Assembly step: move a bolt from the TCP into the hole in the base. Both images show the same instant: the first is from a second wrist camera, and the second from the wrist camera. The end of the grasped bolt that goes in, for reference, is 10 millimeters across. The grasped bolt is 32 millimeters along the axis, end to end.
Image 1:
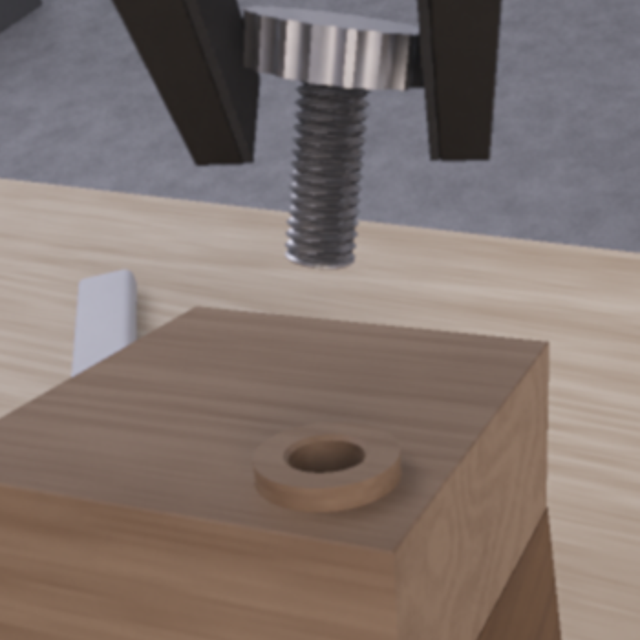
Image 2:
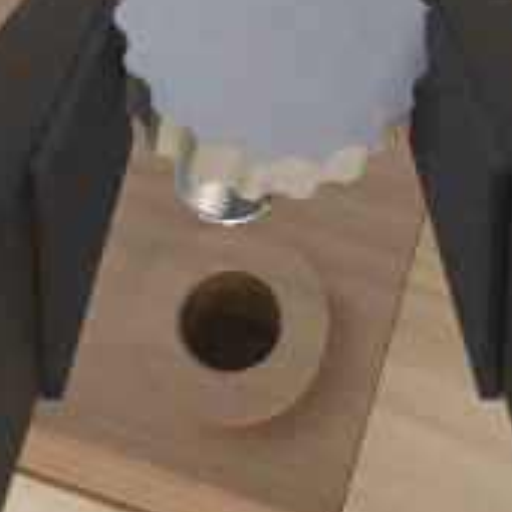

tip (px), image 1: x=319, y=259
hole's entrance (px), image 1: x=326, y=452
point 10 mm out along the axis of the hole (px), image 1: x=321, y=389
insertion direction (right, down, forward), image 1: [0.02, 0.91, 0.40]
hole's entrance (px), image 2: x=231, y=318
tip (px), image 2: x=226, y=177
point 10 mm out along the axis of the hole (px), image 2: x=228, y=291
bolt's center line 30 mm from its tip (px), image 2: x=273, y=26
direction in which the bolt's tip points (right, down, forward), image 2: [-0.15, 0.51, 0.85]
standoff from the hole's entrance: 27.2 mm
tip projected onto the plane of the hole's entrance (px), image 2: x=233, y=268
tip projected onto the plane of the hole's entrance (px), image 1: x=332, y=436

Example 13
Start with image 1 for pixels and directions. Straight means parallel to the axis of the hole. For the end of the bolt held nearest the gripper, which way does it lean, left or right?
right

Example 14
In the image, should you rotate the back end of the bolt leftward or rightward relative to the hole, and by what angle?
Leftward, 8°

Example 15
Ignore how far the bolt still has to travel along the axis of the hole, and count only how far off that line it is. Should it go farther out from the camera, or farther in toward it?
Farther in toward the camera, 5.5 mm.

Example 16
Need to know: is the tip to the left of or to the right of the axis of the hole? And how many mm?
right, 1.1 mm

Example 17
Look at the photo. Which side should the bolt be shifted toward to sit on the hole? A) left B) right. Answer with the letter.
A

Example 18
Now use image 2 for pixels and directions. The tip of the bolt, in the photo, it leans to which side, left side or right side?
left
